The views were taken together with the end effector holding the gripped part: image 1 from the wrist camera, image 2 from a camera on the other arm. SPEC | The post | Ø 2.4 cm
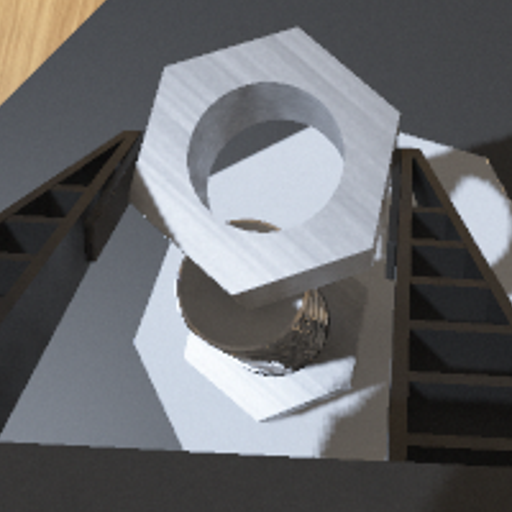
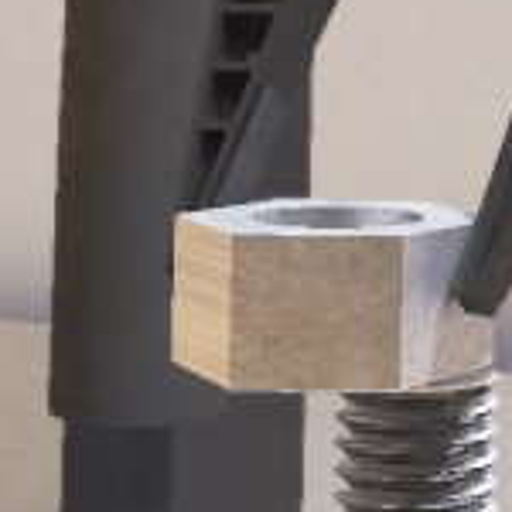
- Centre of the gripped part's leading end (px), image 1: x=278, y=186
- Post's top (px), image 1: x=242, y=283
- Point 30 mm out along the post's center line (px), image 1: x=217, y=253
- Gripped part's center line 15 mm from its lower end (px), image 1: x=269, y=164
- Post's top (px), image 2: x=418, y=366
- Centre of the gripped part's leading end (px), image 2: x=332, y=364
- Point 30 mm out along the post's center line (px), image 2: x=422, y=160
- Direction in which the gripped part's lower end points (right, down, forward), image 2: [-0.02, 1.00, -0.03]
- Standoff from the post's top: 3 mm
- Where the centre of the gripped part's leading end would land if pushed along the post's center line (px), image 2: x=331, y=385
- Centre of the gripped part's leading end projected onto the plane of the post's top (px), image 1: x=279, y=190
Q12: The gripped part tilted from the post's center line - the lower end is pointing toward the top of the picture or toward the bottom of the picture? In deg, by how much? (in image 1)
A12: 0 degrees
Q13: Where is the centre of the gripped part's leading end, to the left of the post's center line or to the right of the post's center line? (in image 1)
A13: Right
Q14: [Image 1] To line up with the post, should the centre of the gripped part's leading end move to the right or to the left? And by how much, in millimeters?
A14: 6 mm left
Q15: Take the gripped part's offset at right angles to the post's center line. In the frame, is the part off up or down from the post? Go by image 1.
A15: up
